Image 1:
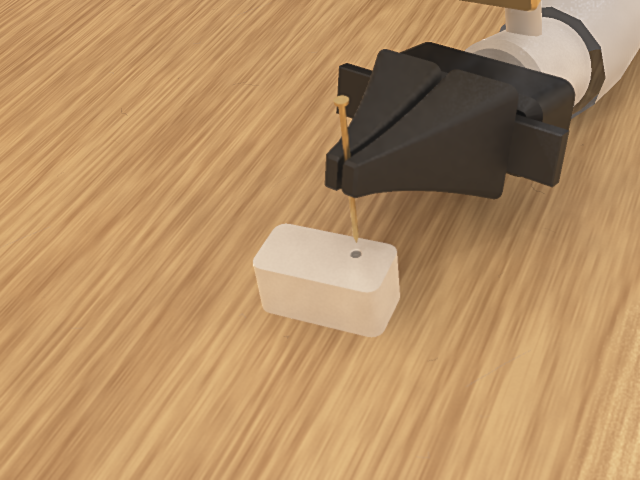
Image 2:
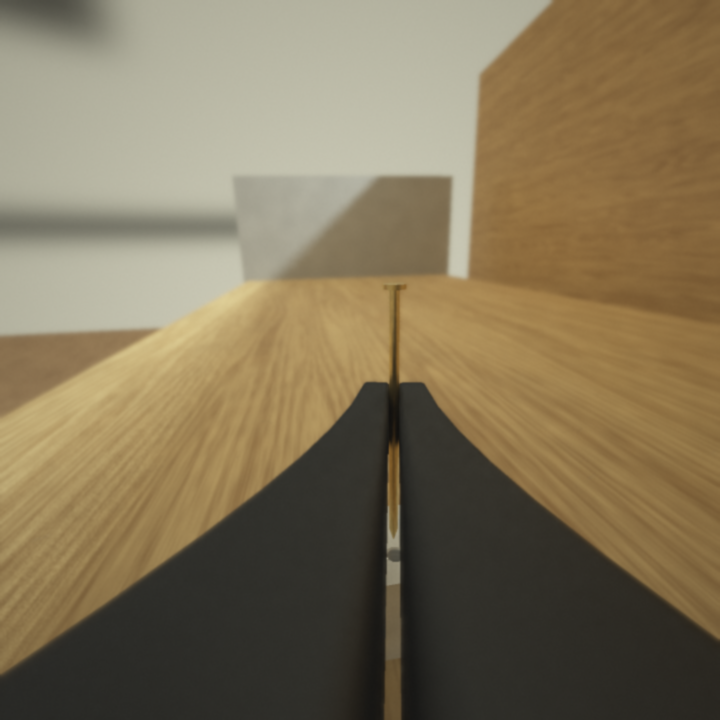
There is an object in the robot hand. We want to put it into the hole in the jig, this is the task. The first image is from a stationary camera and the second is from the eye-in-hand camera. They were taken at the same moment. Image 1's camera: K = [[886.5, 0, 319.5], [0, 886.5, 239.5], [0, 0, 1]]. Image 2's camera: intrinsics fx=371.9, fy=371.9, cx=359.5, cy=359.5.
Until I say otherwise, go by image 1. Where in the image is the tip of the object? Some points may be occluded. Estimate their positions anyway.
[356, 242]

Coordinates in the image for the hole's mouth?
[355, 253]

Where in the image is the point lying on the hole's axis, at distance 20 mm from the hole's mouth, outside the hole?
[350, 208]

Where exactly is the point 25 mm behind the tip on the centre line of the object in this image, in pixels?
[350, 183]

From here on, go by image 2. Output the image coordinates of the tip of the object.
[393, 538]

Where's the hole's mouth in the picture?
[395, 554]

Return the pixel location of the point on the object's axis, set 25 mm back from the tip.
[393, 438]

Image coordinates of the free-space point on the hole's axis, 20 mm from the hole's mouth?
[395, 478]

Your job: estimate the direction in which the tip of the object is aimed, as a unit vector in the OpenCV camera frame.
[0.02, 0.96, 0.29]

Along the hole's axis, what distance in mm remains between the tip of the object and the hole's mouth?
4.8 mm

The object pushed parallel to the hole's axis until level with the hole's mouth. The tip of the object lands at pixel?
[393, 555]

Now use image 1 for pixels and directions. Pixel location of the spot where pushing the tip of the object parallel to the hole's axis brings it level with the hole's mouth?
[357, 253]

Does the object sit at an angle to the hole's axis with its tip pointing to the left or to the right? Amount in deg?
0 degrees

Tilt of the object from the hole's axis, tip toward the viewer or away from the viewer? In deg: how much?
0 degrees

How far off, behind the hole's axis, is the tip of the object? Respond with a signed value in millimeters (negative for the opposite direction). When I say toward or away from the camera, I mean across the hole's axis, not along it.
0.1
